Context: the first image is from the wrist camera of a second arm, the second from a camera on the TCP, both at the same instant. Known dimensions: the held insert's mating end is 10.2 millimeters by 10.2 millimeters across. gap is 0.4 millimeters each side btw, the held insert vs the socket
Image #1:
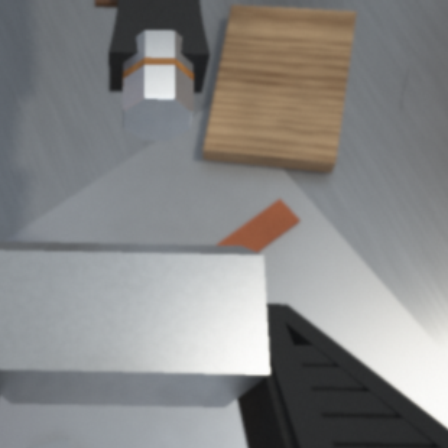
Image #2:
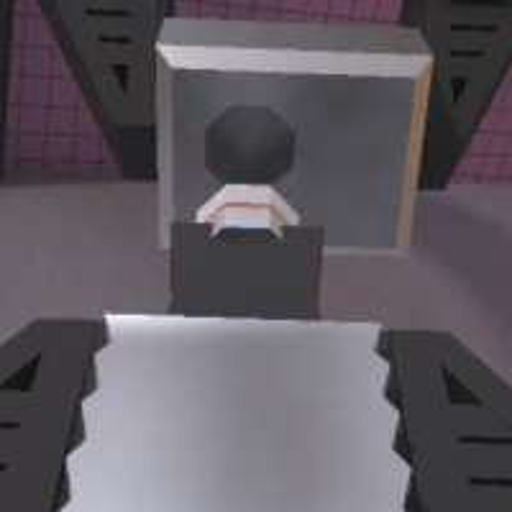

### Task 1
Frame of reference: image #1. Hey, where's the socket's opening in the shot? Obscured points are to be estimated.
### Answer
(157, 273)

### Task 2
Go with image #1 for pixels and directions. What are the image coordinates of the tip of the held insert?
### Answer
(157, 120)

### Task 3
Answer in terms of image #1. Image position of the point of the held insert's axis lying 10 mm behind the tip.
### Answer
(157, 63)

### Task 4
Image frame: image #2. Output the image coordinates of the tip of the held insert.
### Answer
(247, 230)

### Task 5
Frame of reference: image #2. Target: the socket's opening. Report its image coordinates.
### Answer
(249, 150)

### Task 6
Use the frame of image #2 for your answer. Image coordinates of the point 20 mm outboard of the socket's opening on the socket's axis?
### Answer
(247, 213)

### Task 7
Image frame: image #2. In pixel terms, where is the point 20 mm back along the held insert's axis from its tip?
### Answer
(244, 323)

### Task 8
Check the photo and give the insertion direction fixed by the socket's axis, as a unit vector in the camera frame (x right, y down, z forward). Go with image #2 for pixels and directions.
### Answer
[0.00, -0.55, 0.83]

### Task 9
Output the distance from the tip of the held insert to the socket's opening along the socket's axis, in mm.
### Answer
24 mm

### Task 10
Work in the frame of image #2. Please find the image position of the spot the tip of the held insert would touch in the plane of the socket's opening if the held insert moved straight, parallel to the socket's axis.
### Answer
(249, 151)

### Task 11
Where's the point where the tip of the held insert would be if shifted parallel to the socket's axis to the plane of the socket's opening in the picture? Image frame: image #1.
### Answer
(157, 274)
